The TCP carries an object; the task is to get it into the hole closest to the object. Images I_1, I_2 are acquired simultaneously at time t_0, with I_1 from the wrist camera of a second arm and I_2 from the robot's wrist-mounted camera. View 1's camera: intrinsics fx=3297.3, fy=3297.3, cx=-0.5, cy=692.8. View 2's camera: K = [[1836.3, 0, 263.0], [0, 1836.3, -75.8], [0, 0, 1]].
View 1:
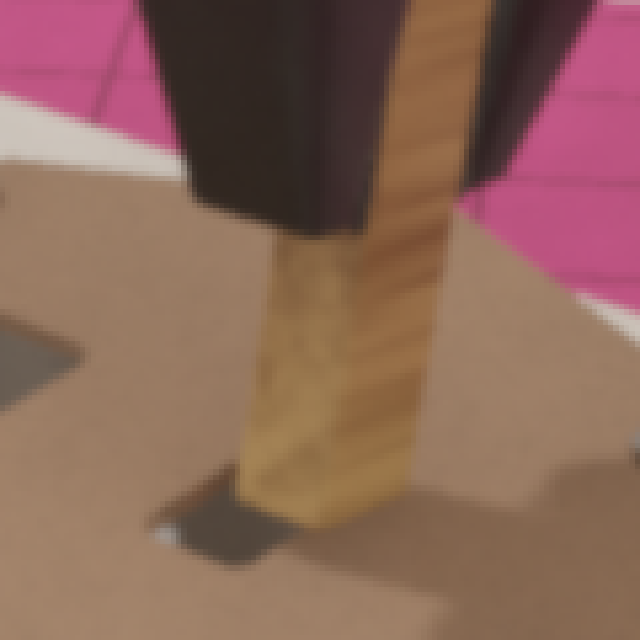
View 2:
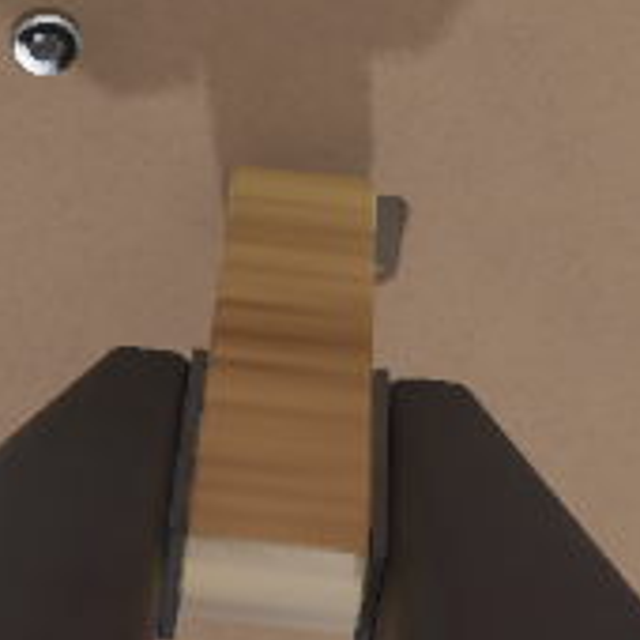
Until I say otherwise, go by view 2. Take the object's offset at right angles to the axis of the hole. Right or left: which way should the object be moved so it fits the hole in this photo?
right

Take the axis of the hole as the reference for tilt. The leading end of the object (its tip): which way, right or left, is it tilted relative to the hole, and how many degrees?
Right, 12°

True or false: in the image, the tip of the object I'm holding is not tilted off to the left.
True

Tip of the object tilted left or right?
Right

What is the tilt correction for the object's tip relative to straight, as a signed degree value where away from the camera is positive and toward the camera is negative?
-4°

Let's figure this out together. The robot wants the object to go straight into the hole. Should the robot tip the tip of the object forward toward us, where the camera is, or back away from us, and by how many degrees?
Forward toward us, 4 degrees.

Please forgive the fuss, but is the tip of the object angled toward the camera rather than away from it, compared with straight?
No

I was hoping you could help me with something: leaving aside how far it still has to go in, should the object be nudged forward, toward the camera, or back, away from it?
back

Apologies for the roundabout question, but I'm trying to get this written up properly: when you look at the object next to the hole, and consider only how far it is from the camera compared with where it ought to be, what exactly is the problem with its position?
It's too close to the camera
